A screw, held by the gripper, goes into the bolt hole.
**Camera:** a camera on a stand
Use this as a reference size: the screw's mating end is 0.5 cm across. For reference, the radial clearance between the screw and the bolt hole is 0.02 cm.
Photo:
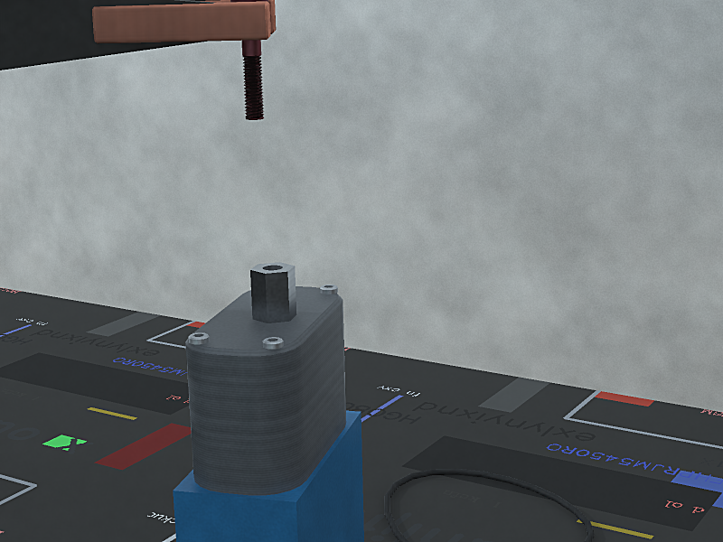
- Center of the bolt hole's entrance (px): [272, 267]
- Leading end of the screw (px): [254, 118]
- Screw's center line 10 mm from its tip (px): [253, 79]
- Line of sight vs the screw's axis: 82.3°
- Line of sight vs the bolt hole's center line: 75.4°
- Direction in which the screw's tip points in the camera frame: [0.02, 0.97, 0.25]
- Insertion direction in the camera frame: [0.02, 0.97, 0.26]
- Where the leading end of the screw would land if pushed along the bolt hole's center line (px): [261, 272]
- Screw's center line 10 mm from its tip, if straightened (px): [253, 79]
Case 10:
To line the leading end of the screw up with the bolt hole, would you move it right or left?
Right
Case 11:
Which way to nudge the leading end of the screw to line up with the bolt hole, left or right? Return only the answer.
Right
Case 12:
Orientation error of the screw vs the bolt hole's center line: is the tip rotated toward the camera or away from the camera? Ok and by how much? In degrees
0.3° toward
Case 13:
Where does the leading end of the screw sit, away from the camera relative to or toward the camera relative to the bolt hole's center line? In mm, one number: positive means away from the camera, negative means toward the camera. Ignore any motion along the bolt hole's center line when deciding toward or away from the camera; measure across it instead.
-4
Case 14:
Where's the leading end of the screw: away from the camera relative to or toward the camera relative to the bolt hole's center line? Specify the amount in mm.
4 mm toward
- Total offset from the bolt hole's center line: 5 mm
